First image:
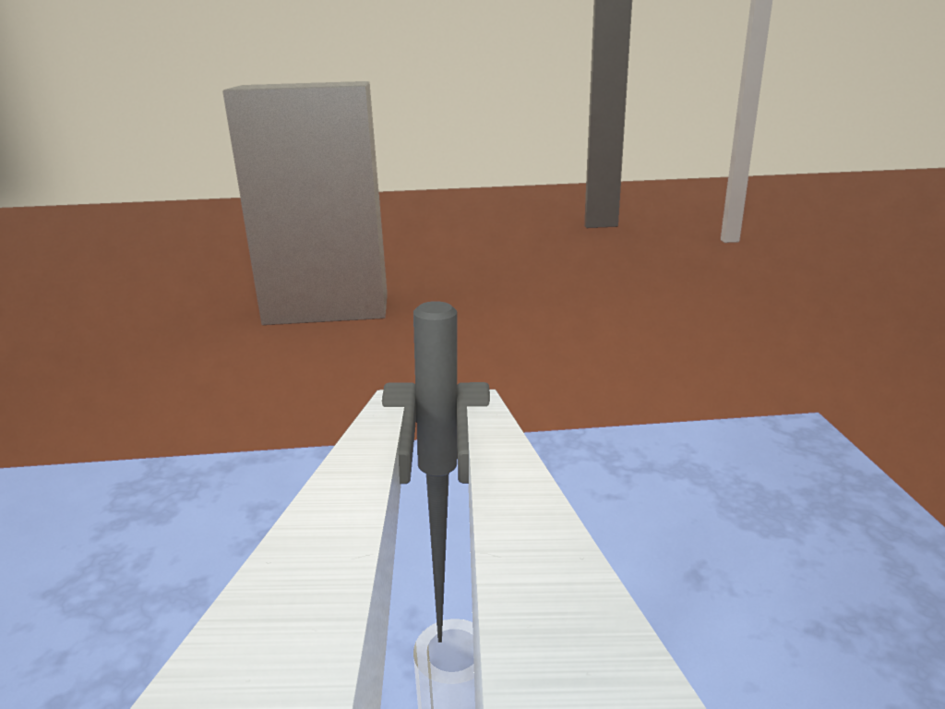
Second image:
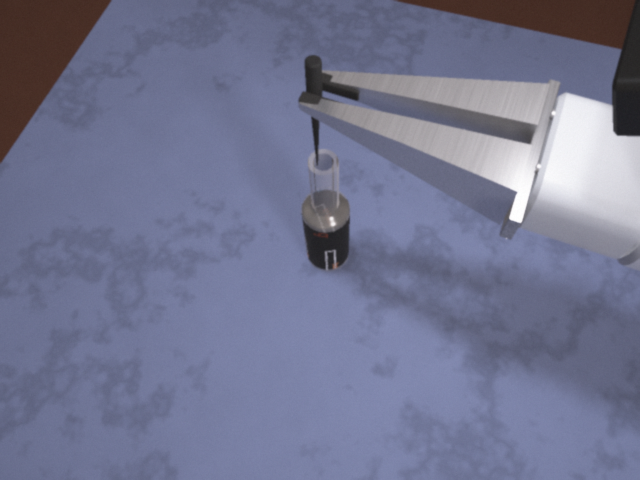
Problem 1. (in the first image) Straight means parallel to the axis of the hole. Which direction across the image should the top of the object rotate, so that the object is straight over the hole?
Left
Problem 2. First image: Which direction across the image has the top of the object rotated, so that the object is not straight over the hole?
Right
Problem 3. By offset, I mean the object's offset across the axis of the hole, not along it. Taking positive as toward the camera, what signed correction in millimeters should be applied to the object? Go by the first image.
+2.9 mm
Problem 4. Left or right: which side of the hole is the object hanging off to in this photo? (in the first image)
left
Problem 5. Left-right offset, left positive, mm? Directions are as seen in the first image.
3.2 mm
